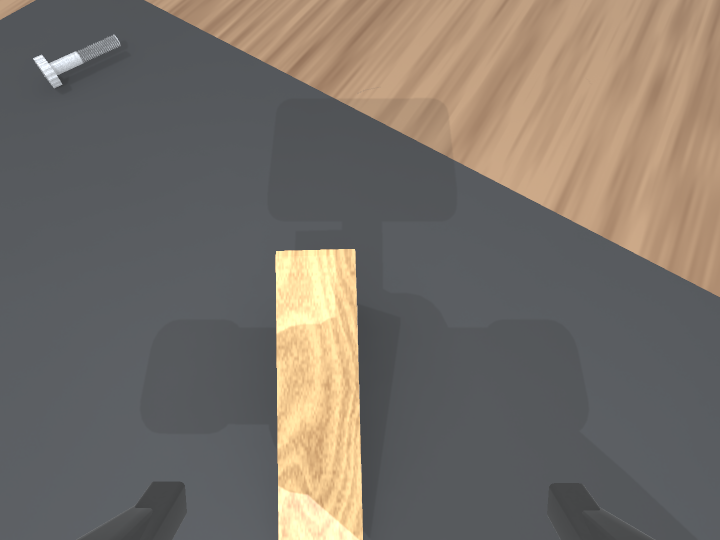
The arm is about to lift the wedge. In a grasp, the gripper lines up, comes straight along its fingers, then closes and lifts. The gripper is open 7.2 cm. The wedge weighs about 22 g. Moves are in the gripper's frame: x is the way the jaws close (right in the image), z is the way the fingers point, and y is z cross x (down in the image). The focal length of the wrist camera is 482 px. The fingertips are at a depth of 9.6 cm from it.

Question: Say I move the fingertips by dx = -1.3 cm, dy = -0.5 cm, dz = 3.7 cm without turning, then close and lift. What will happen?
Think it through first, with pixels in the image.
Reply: Open fingertips: [187, 392] and [449, 393]
Their height above the table: 2.6 cm
Way in: clear.
Between the pads: nothing. They close 0.4 cm short of it.
Answer: The fingers miss it, and close on air.

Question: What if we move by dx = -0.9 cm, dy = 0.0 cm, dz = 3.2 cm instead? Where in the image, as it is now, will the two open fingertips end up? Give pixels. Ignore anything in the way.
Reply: [198, 419] and [469, 420]

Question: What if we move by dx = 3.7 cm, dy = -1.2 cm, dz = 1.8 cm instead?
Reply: [369, 401] and [682, 401]
